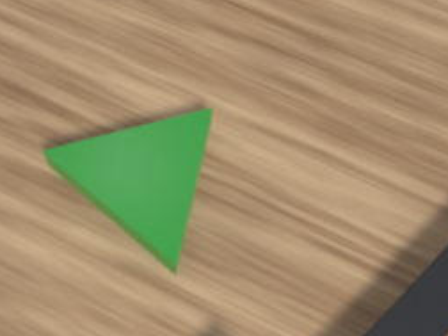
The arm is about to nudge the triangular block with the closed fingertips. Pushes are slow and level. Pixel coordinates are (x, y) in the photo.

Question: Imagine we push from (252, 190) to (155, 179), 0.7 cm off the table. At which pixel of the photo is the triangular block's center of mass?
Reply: (144, 178)

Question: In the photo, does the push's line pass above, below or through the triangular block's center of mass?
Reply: Through it

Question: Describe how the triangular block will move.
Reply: It slides along with almost no turn.
